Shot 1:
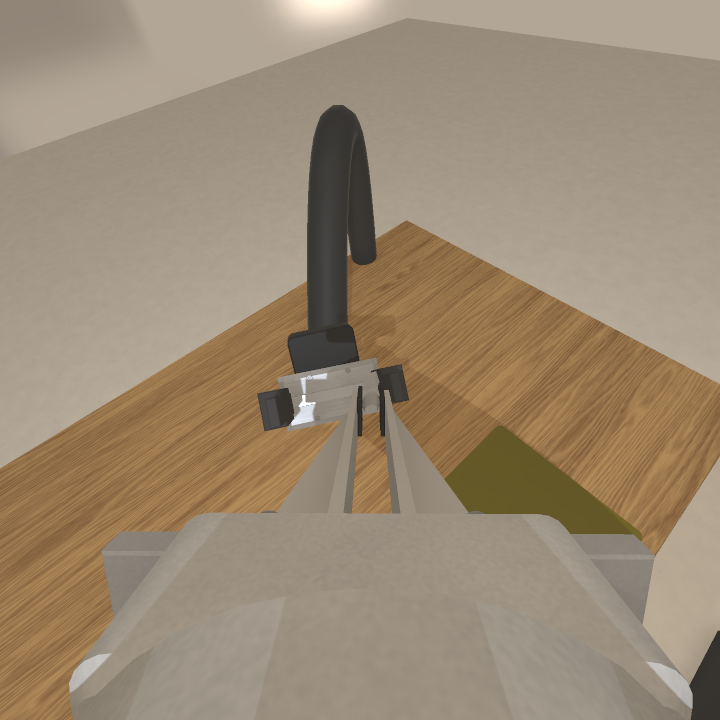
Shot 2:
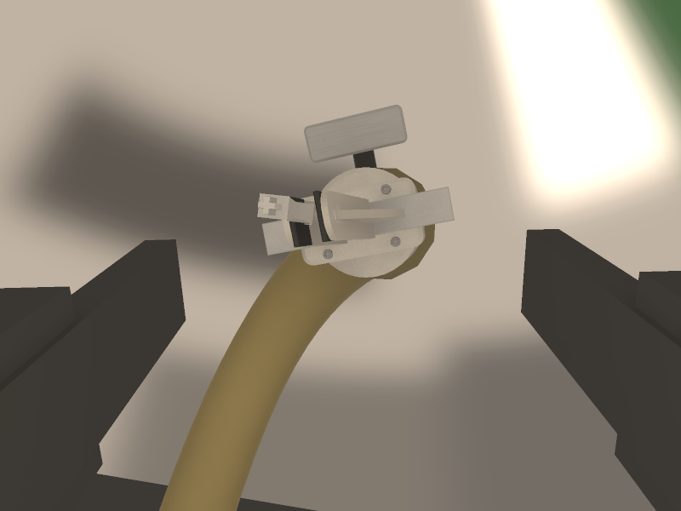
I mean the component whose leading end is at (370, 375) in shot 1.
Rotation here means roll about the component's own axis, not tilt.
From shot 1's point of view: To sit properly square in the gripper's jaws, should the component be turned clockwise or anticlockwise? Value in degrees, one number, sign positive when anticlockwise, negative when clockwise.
-17
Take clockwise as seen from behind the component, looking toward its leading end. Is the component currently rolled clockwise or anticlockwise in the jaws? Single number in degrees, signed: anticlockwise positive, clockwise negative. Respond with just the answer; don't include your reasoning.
17
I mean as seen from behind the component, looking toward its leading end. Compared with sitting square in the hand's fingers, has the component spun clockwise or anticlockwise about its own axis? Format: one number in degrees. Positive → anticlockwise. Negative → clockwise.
17
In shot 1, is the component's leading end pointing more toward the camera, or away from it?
Away
